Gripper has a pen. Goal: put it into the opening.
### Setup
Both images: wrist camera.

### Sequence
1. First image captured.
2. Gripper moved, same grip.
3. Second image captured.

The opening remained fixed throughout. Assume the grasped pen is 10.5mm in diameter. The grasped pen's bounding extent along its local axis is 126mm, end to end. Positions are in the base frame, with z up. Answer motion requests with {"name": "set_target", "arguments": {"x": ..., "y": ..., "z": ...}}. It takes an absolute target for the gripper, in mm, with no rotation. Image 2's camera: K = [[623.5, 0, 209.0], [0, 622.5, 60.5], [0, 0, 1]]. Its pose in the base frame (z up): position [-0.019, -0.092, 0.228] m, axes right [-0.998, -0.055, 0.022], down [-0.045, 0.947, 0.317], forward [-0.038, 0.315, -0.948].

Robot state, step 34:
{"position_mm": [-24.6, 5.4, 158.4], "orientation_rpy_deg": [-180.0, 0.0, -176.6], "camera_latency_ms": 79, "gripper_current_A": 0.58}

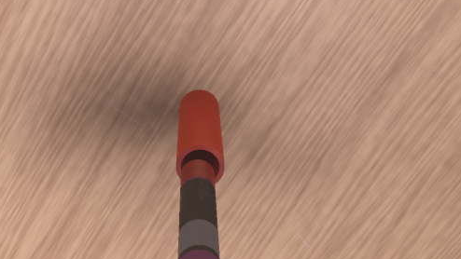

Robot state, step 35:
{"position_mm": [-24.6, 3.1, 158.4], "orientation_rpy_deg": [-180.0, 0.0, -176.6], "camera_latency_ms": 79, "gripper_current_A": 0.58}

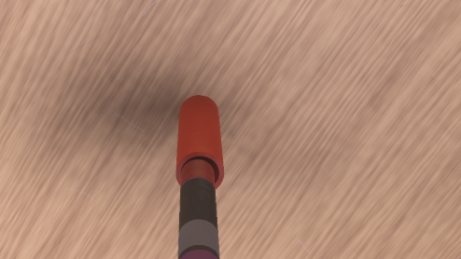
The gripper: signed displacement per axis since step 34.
[0.0, -2.3, 0.0]
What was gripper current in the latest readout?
0.58 A
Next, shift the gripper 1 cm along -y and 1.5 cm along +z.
{"name": "set_target", "arguments": {"x": -24.6, "y": -6.9, "z": 173.4}}
